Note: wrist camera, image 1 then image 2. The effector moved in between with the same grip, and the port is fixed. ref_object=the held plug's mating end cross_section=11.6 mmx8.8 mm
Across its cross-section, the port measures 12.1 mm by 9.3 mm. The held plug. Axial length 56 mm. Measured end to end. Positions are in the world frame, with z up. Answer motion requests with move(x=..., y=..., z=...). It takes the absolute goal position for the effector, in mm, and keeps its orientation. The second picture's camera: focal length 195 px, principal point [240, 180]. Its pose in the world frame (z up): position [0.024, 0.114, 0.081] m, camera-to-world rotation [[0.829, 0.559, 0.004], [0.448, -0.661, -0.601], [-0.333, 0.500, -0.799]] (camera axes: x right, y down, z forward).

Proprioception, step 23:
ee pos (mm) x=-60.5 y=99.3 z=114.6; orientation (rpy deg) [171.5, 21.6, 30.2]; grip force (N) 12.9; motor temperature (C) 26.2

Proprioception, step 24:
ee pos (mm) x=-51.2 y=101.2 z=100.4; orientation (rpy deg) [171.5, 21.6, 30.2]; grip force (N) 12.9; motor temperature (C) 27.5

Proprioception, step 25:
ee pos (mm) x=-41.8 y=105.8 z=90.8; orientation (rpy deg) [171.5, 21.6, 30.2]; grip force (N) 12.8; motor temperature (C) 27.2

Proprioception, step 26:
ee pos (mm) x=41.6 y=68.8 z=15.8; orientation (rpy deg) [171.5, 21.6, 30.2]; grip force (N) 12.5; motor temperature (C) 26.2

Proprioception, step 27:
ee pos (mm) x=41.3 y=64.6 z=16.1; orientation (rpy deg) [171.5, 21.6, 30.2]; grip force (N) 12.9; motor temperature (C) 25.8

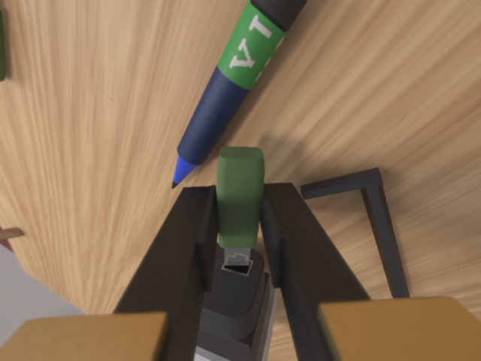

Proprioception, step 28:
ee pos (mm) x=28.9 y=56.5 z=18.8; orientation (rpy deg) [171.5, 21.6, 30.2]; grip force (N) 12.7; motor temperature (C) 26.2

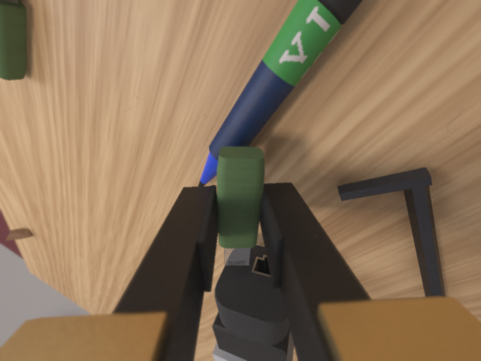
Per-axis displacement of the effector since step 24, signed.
x=80.1 y=-44.7 z=-81.6
